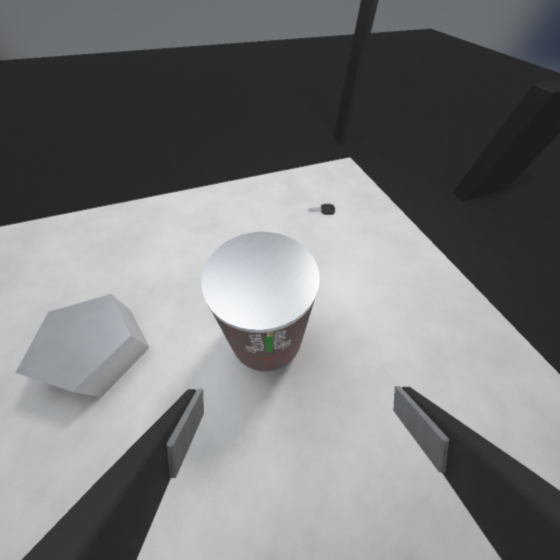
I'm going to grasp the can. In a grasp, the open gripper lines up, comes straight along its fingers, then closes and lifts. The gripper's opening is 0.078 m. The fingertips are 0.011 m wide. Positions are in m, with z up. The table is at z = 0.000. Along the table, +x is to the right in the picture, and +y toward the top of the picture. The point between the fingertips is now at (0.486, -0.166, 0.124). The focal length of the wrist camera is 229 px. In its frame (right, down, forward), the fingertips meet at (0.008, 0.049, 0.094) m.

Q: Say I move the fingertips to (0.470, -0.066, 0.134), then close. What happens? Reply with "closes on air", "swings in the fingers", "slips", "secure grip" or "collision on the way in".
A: closes on air
